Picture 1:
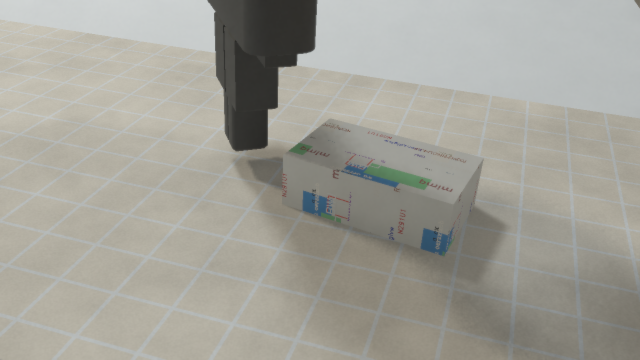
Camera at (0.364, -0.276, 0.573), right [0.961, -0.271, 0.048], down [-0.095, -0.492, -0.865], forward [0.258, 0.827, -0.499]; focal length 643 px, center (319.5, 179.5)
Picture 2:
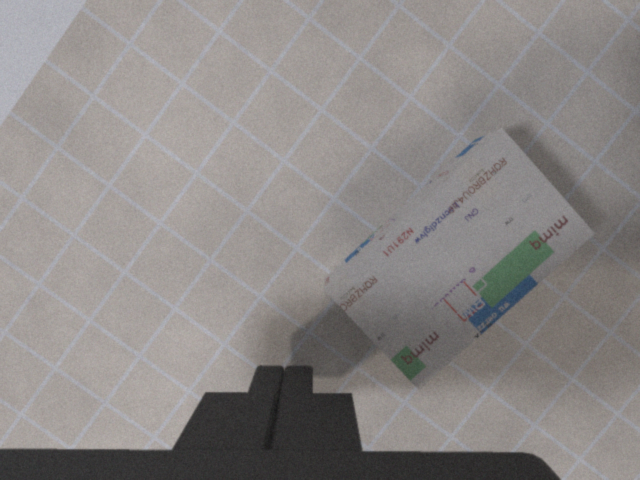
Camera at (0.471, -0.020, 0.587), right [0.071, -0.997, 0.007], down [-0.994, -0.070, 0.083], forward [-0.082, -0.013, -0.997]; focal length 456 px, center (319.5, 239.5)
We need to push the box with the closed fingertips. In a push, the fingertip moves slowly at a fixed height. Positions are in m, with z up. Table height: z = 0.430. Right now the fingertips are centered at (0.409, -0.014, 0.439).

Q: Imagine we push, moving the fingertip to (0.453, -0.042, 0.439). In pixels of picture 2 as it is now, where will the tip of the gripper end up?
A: (378, 263)

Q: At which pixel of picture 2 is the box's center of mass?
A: (448, 257)

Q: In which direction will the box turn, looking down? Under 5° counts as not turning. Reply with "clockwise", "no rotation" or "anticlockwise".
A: clockwise

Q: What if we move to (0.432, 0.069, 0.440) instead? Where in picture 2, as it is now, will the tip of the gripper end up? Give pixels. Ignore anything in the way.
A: (37, 302)
